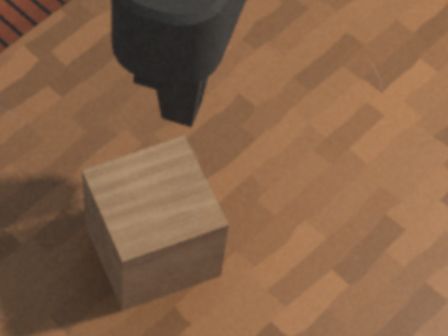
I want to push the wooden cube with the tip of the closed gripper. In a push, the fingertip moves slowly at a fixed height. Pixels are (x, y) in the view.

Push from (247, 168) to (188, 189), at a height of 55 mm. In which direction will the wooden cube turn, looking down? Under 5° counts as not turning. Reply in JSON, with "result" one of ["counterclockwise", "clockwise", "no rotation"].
{"result": "no rotation"}
